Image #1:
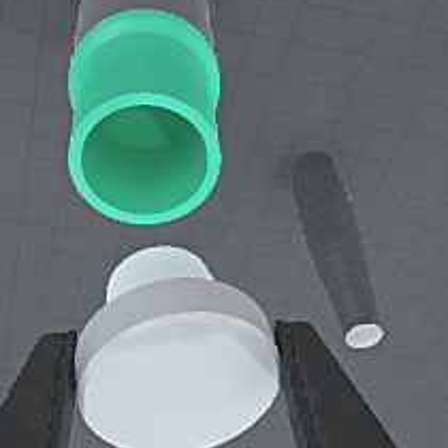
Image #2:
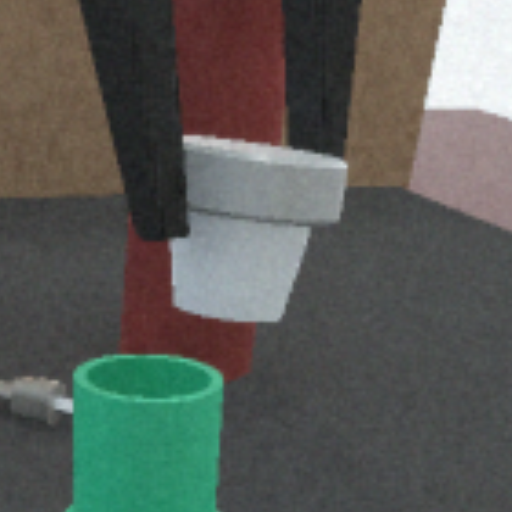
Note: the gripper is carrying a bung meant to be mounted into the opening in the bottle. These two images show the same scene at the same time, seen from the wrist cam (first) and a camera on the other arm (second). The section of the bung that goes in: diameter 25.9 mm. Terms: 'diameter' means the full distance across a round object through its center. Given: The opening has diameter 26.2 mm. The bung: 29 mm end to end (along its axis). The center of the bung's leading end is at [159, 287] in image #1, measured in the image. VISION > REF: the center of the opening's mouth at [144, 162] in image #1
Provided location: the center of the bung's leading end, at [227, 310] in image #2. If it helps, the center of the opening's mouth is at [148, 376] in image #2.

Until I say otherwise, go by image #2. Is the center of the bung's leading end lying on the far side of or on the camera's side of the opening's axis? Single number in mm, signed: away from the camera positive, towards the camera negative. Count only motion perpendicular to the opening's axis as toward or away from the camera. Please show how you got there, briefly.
Image #2: leading end at [227, 310], opening at [148, 376]
Image #1: leading end at [159, 287], opening at [144, 162]
Let g be the gap along the axis, d the offset away from image #2's camera, and s the offset to the right in image #2
s ≈ 15.0 mm
In image #2 it looks 12.9 mm out along the axis: 0.95 g + 0.31 d - 0.01 s = 12.9
In image #1 it looks 25.0 mm out along the axis: 0.52 g - 0.61 d + 0.59 s = 25.0
Solving: g = 17.5 mm, d = -11.6 mm
Final answer: -11.6
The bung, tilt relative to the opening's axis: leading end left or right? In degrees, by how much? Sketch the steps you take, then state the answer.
Leading end at [227, 310]
20 mm back along its center line: [243, 199]
If it were straight, that would be at [234, 199]
The difference has a component of 8.8 px right
At about 5.43 px/mm, that's 8.8 / 5.43 = 1.6 mm
Its tail end leans asin(1.6 / 20) = 5° that way, so its leading end points left
Final answer: left, 5°
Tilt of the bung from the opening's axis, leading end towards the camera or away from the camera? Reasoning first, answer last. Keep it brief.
If it were straight, the bung would be seen about 75° from end-on
It's seen about 81° from end-on
Its tail end leans 81 - 75 = 6° away from the camera, so its leading end points towards the camera
Final answer: towards
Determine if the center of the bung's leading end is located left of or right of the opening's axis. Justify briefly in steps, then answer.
Leading end at [227, 310], opening at [148, 376]
Gap along the axis ≈ 17.4 mm
Pushed straight in, it lands at [221, 398]
Its miss has a component of 73.8 px right
Scale that way ≈ 4.92 px/mm
Offset = 73.8 / 4.92 = 15.0 mm
Final answer: right
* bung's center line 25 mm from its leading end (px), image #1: [179, 377]
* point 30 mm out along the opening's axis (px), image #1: [145, 254]
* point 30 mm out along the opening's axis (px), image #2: [153, 224]
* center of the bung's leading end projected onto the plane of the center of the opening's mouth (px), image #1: [157, 235]
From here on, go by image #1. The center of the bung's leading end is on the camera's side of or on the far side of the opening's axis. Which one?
far side
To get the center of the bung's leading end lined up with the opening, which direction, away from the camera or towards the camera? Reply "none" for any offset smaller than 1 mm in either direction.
towards
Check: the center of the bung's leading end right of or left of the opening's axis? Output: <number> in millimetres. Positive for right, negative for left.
2.5
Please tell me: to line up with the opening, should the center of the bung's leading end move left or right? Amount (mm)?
left, 2.5 mm
